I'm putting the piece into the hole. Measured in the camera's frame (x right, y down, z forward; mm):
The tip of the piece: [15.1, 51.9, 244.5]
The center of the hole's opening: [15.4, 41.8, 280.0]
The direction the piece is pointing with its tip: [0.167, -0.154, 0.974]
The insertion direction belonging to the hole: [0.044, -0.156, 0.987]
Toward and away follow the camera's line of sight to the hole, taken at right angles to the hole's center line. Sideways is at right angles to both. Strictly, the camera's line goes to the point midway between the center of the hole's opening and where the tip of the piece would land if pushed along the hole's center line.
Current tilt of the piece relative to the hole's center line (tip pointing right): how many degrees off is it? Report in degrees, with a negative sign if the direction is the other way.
7
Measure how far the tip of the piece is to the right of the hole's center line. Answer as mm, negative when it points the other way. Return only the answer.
1.1
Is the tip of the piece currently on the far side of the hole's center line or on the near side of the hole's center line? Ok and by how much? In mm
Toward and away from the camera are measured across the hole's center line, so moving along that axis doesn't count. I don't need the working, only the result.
Far side, 4.5 mm
